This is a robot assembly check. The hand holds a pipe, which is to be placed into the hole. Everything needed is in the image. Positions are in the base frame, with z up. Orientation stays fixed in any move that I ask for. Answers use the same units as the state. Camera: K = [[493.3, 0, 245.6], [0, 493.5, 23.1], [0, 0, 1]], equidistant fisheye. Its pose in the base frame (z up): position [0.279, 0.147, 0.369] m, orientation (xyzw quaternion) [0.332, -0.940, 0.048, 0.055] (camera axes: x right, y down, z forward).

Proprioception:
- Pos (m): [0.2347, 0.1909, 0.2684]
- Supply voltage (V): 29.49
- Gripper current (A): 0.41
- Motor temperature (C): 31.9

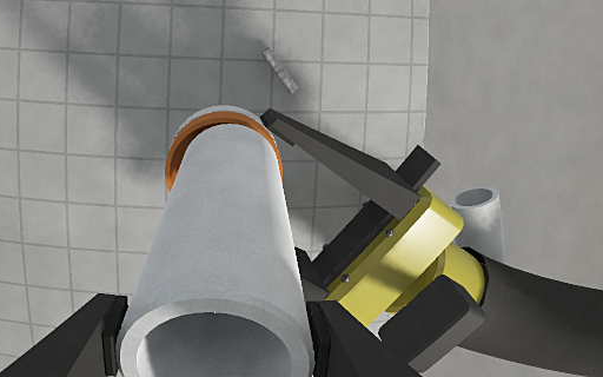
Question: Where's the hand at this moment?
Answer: [0.2347, 0.1909, 0.2684]
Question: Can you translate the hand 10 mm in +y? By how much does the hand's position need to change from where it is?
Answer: [0.0000, 0.0100, 0.0000]
